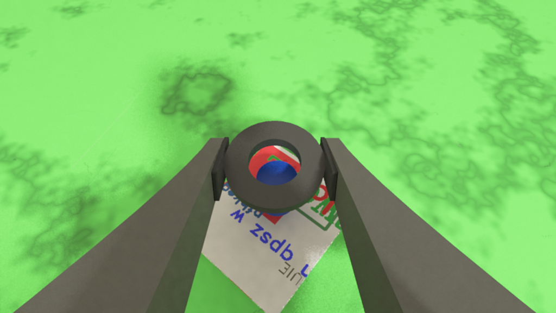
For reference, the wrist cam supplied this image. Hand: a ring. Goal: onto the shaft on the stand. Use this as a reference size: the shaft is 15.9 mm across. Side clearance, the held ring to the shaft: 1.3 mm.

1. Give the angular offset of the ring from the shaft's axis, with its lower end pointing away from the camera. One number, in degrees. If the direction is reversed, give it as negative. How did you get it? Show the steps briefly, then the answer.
Lower end at (274, 167)
10 mm back along its center line: (274, 152)
If it were straight, that would be at (274, 151)
The difference has a component of 1.7 px towards the camera
At about 2.45 px/mm, that's 1.7 / 2.45 = 0.7 mm
Its top leans asin(0.7 / 10) = 4° that way, so its lower end points away from the camera
=> +4
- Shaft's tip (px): (277, 177)
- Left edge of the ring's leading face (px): (226, 167)
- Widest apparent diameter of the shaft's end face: 42 px
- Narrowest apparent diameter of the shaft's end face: 36 px
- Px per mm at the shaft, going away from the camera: 2.3
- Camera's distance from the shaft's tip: 11.7 cm
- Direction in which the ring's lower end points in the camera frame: [0.00, 0.50, 0.87]
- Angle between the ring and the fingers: 57 deg
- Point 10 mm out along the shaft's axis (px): (277, 163)
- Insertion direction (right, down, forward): [0.00, 0.56, 0.83]
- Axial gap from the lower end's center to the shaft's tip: 7.5 mm
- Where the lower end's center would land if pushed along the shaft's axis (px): (274, 178)
